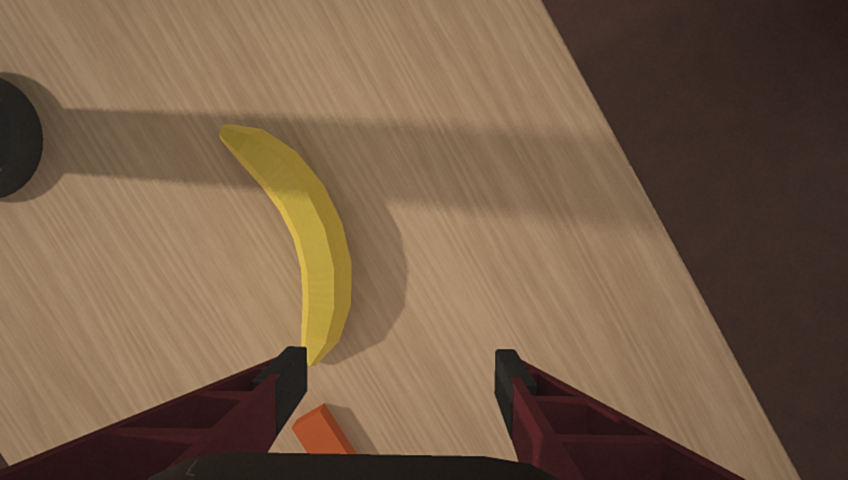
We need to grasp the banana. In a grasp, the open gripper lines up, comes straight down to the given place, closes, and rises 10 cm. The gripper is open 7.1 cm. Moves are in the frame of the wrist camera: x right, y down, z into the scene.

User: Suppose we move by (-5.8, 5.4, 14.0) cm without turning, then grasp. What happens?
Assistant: The fingers miss it, and close on air.

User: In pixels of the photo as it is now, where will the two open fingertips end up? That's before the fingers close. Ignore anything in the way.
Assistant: (280, 384) and (379, 385)

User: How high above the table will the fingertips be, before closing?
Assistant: 1.1 cm

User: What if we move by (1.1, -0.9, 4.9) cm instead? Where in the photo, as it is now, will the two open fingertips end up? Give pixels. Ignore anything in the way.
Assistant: (356, 320) and (499, 322)

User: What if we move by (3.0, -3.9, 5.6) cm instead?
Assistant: (397, 260) and (535, 262)

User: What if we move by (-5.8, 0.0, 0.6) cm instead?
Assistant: (165, 364) and (345, 367)

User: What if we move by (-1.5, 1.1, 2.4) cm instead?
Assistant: (289, 377) and (451, 379)

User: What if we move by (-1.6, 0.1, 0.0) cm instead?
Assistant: (264, 371) and (451, 374)

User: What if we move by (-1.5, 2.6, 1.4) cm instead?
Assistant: (280, 421) and (451, 424)

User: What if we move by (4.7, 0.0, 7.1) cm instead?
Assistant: (429, 329) and (558, 331)

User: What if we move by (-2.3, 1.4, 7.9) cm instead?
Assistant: (305, 350) and (429, 352)
